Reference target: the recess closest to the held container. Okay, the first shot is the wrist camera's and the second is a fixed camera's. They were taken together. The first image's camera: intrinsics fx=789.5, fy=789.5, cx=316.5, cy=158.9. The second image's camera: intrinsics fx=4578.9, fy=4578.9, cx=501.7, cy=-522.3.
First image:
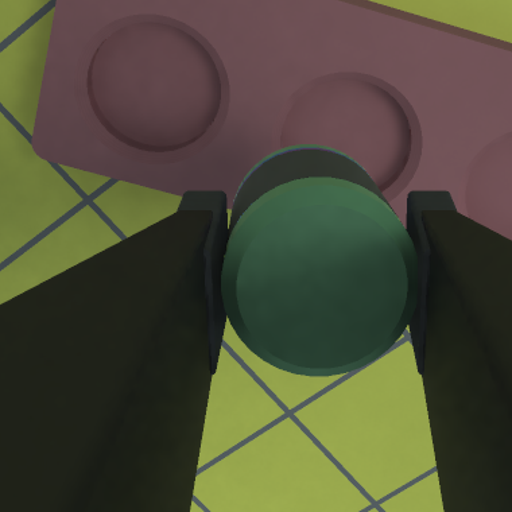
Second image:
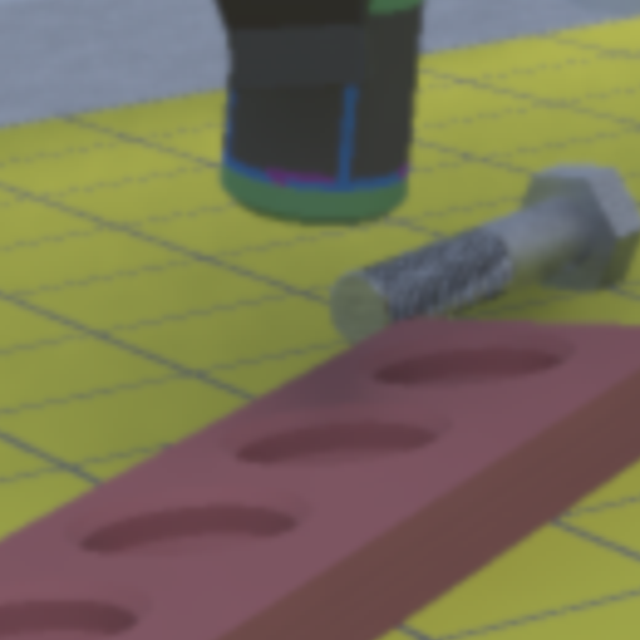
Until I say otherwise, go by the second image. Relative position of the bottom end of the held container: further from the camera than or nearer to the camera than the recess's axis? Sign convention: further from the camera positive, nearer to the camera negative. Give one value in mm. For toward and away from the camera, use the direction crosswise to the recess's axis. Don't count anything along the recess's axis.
+8.2
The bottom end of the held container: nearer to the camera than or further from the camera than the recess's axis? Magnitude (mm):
8.2 mm further
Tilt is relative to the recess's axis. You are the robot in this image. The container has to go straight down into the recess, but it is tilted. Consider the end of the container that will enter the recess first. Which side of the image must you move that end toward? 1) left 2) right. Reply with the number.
2
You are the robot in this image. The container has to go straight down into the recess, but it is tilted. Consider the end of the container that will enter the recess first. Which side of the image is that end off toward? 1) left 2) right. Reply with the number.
1
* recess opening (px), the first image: (346,145)
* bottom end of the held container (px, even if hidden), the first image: (306,215)
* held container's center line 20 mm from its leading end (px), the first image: (314,248)
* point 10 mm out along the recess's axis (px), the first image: (348,162)
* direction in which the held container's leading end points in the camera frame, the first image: [-0.07, -0.17, 0.98]
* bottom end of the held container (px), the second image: (312,202)
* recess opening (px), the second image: (335,434)
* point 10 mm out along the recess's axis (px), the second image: (329,360)
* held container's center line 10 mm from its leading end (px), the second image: (318,130)
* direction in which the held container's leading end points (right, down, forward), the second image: [-0.09, 0.99, 0.14]
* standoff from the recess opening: 29.8 mm
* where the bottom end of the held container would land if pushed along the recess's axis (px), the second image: (330,419)
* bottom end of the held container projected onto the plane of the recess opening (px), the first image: (308,156)
